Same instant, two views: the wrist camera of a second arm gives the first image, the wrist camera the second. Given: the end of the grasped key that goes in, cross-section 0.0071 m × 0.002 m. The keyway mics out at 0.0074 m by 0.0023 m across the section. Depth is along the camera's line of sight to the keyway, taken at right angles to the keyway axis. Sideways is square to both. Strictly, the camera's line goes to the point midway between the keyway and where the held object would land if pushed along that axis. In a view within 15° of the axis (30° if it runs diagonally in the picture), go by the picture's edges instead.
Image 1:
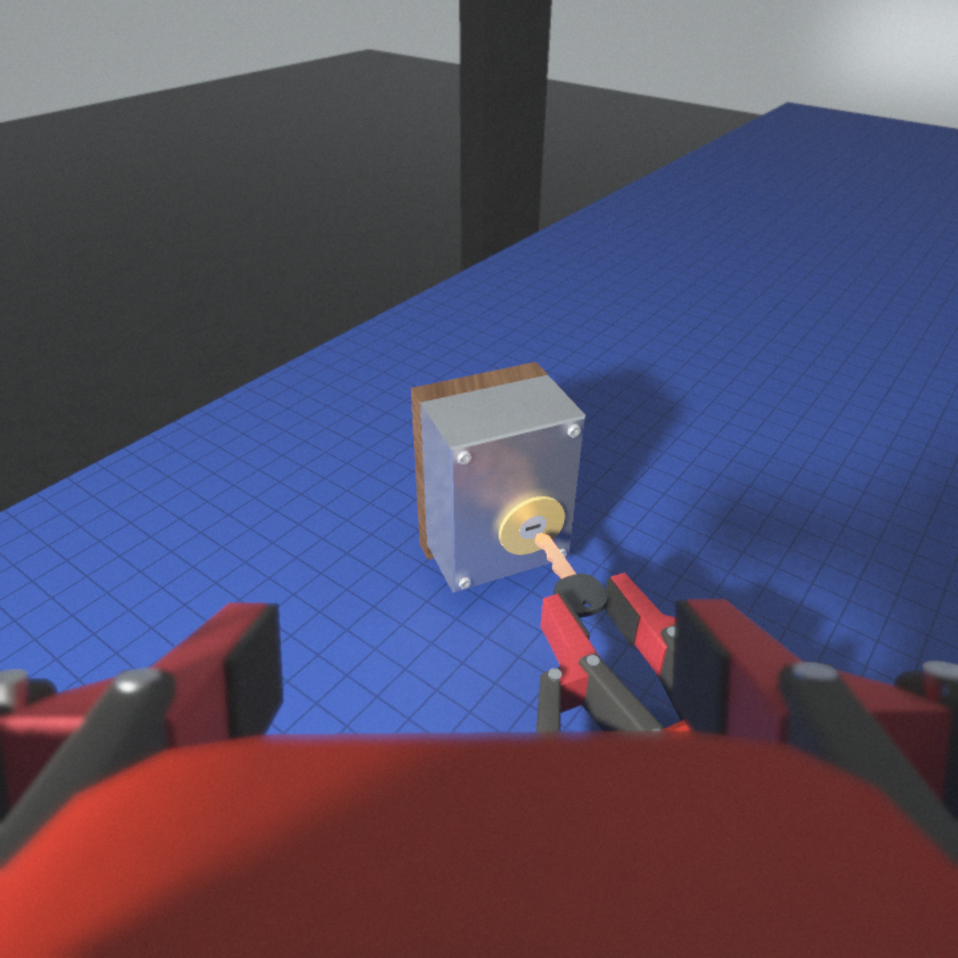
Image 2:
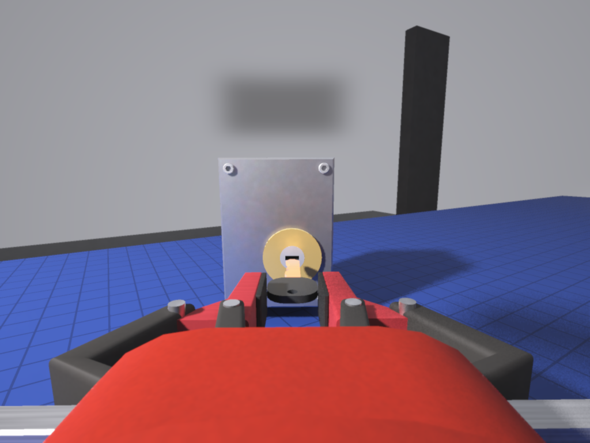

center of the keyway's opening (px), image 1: (533, 527)
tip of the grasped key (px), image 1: (538, 535)
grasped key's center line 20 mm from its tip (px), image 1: (559, 565)
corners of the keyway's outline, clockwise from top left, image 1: (525, 527), (540, 523), (540, 527), (525, 531)
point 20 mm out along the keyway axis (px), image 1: (553, 556)
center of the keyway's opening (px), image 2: (292, 257)
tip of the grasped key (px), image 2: (292, 261)
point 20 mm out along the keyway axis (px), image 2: (292, 270)
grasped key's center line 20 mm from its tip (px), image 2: (292, 274)
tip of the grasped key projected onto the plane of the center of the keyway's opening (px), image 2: (292, 258)
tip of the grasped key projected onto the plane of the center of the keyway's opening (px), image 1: (533, 527)
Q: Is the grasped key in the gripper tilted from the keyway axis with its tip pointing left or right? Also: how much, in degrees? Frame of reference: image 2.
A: 0 degrees
